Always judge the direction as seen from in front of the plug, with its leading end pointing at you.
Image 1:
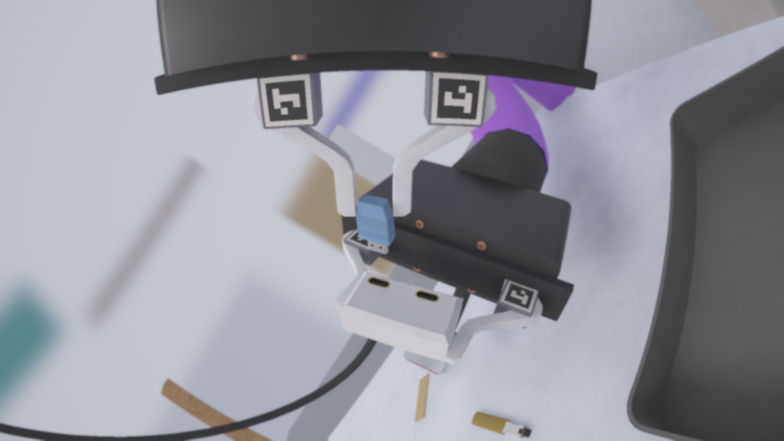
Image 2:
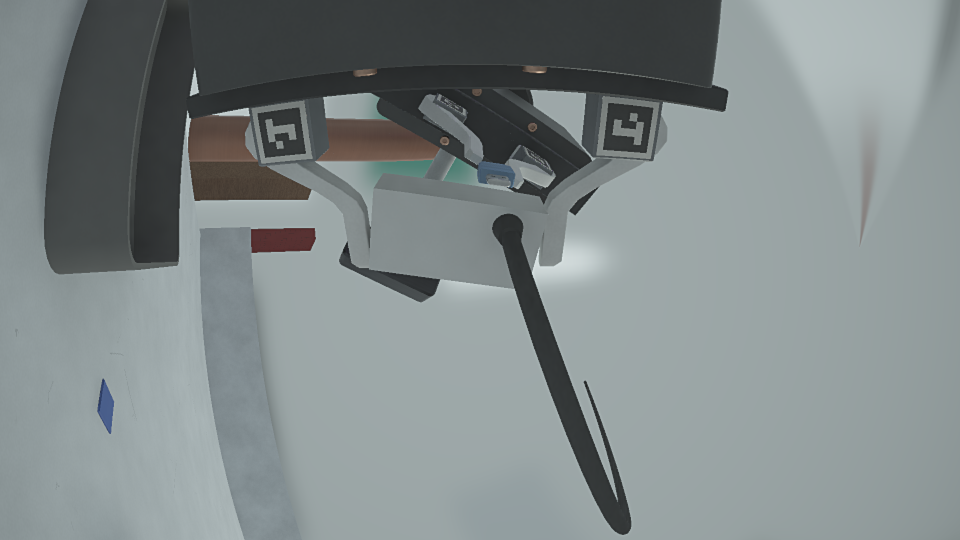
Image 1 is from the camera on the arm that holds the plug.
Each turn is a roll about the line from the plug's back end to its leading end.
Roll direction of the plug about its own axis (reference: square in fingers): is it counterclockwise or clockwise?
Counterclockwise
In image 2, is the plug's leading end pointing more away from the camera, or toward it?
Toward
